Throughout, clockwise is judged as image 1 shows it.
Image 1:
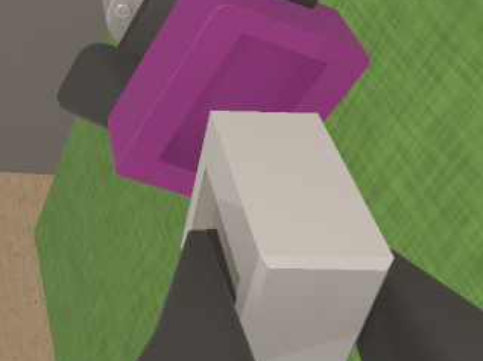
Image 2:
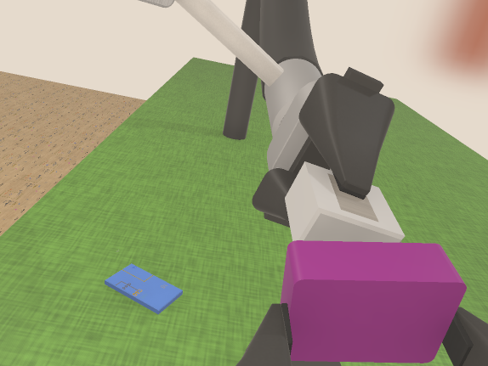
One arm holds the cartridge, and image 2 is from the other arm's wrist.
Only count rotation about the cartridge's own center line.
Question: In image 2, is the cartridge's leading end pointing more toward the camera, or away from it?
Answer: Toward
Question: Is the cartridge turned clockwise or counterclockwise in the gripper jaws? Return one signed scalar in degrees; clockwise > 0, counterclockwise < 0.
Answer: 2
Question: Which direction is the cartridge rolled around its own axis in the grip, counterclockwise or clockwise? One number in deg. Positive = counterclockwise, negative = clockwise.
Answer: -2
